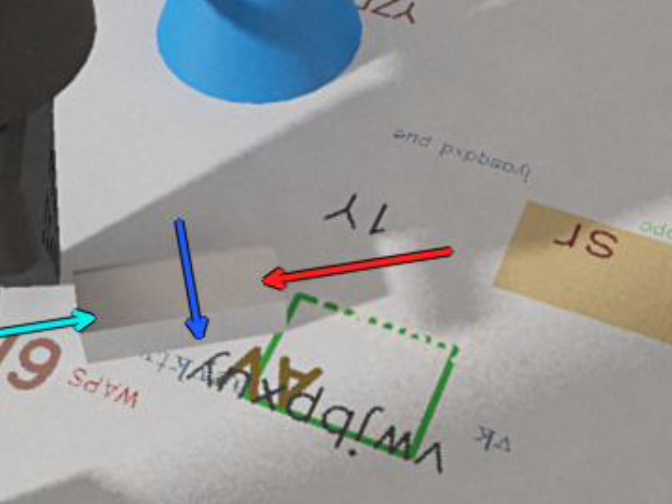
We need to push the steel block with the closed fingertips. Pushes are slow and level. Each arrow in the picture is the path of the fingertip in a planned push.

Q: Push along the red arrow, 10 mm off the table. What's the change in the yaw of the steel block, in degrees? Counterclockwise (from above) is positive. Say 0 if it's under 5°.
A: 0
